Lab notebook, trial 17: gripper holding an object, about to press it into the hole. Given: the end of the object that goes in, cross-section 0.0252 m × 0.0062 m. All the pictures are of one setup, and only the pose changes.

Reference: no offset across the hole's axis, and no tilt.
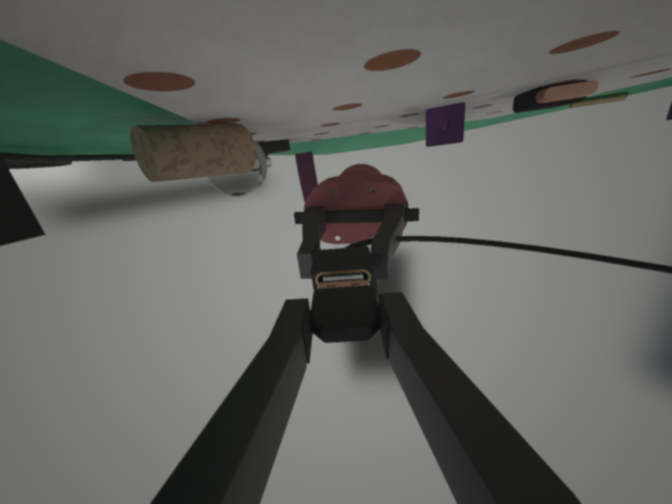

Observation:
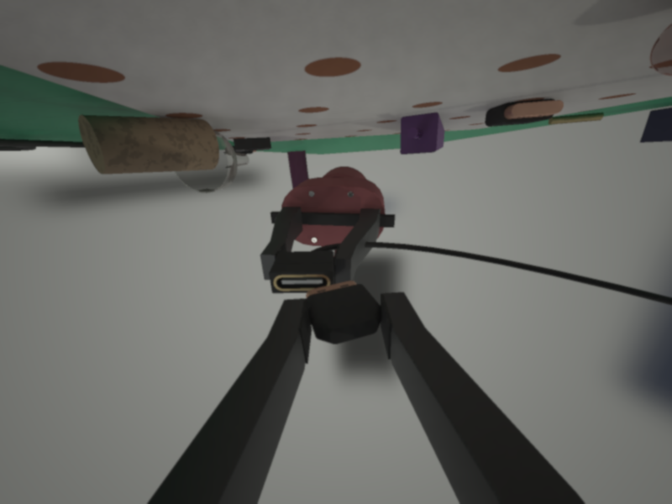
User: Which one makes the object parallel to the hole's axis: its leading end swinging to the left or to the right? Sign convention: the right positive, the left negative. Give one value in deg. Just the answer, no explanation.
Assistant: 15.4

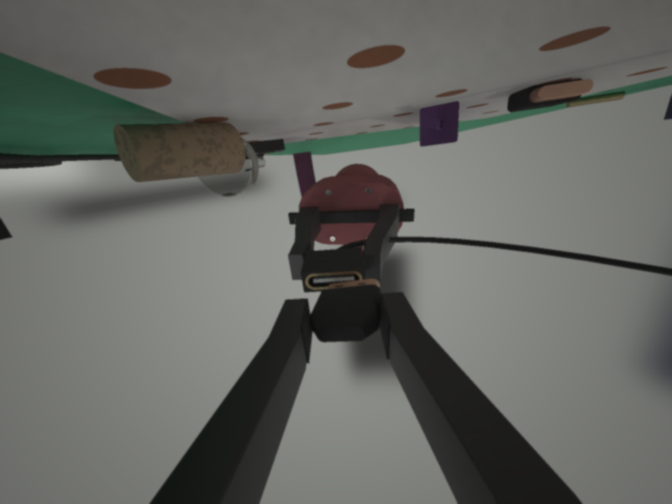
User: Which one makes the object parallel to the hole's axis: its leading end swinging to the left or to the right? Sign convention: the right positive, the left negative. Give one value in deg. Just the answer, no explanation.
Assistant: -13.1

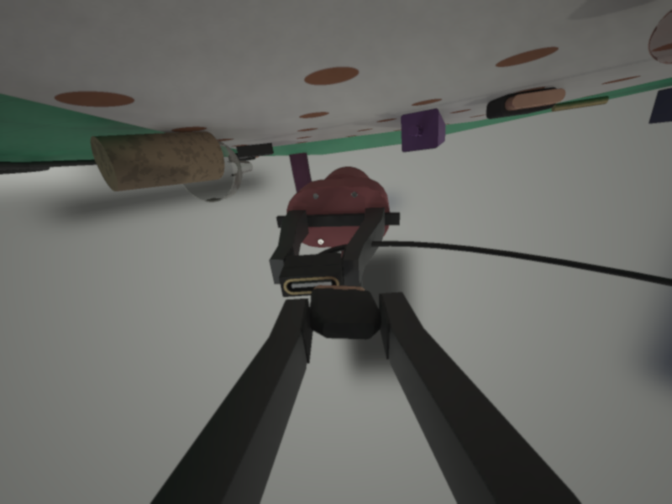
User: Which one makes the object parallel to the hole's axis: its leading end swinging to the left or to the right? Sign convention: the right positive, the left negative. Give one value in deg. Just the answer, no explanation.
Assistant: 4.5

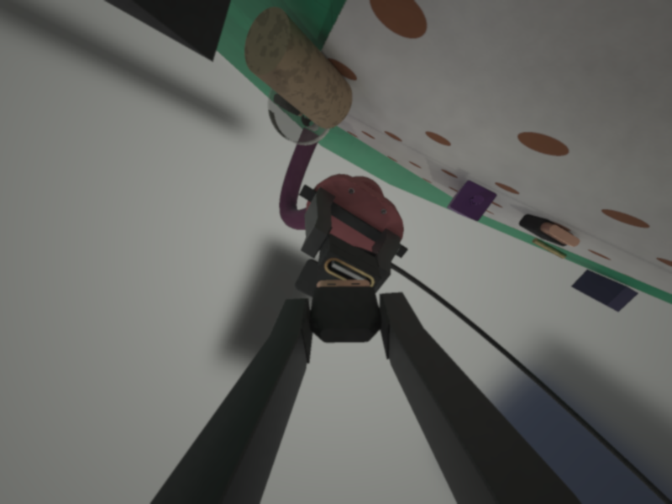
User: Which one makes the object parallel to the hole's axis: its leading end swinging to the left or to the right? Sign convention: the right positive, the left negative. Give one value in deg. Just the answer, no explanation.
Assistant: 0.0

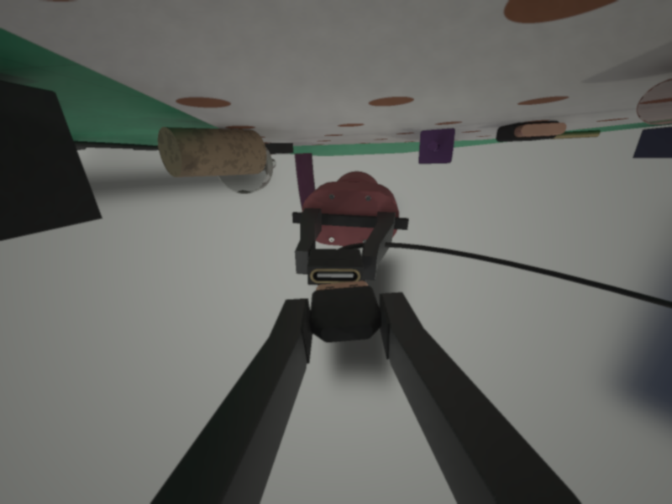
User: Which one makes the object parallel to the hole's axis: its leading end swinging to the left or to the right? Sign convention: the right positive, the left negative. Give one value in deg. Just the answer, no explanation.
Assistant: 2.1

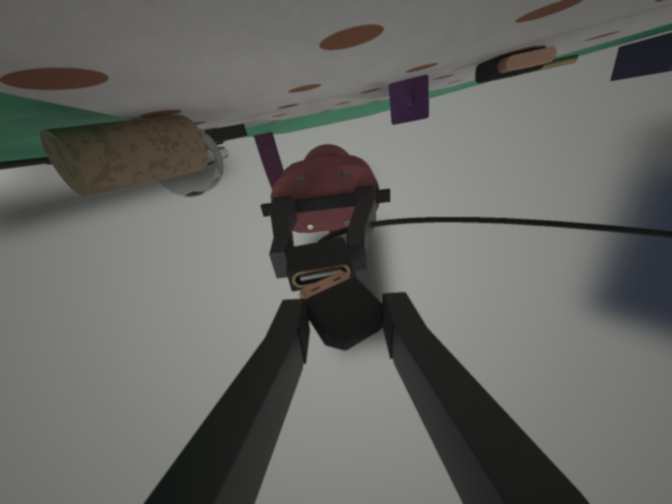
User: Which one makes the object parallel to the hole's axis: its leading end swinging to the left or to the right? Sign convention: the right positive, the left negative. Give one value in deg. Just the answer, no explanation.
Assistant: 22.7

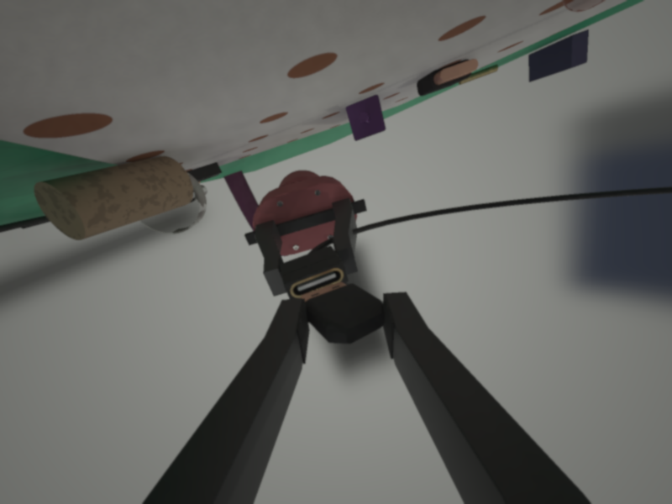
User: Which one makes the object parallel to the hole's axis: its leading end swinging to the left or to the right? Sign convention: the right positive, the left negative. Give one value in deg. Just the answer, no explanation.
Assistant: 18.2
